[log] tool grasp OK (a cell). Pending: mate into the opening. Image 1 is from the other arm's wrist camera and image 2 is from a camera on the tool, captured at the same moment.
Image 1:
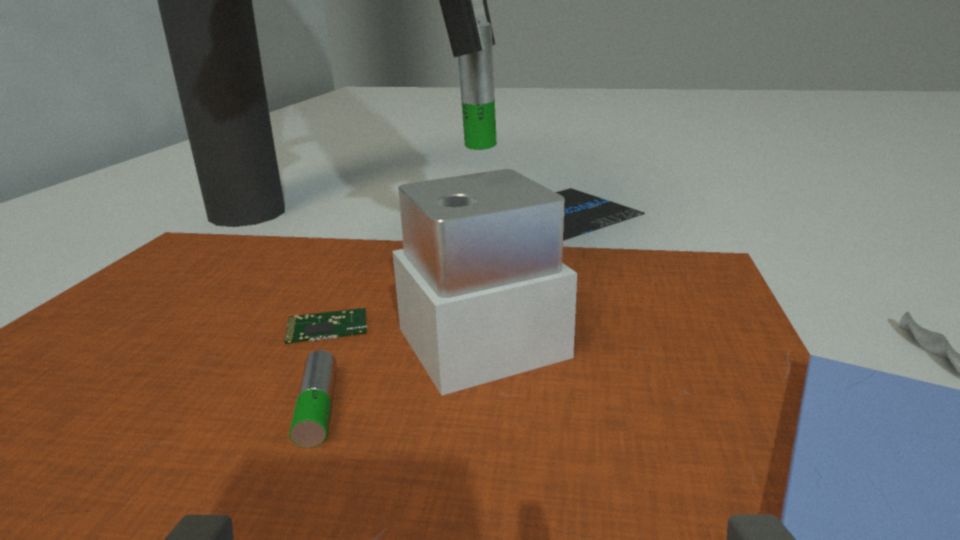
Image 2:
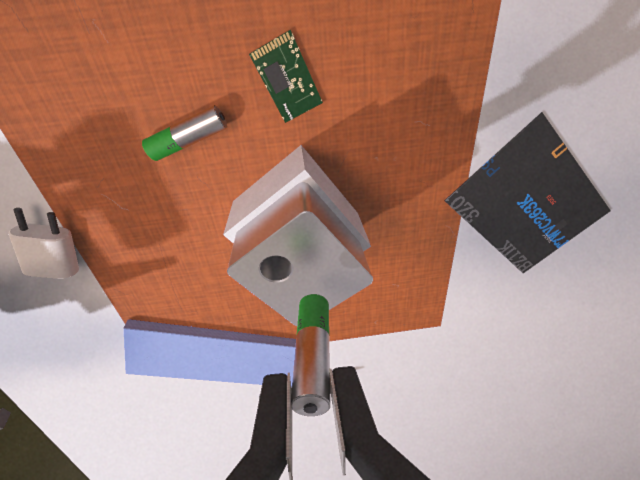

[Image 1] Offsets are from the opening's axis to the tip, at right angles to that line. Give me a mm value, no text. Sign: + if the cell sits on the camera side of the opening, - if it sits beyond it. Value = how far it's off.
-15.5

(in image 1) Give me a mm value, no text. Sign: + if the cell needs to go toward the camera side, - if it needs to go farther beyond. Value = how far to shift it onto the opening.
15.5

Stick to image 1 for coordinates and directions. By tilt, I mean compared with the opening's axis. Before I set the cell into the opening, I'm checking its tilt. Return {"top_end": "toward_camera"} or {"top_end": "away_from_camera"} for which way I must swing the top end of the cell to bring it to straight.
{"top_end": "away_from_camera"}

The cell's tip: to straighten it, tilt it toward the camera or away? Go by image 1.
Toward, by 6°.

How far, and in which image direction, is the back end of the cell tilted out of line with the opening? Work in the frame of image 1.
2° to the left
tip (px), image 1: (480, 145)
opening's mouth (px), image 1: (456, 200)
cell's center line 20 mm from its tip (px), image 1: (478, 99)
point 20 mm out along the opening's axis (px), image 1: (454, 154)
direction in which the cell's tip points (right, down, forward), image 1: [0.06, 0.86, 0.51]
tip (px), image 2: (314, 304)
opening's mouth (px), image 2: (276, 269)
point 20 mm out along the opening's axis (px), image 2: (275, 296)
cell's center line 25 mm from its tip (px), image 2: (312, 347)
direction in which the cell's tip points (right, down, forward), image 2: [0.01, -0.55, 0.84]
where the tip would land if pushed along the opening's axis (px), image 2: (311, 277)
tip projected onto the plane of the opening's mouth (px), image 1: (481, 188)

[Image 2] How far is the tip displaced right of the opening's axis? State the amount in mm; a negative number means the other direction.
+18.2

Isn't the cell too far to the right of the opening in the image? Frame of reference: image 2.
Yes
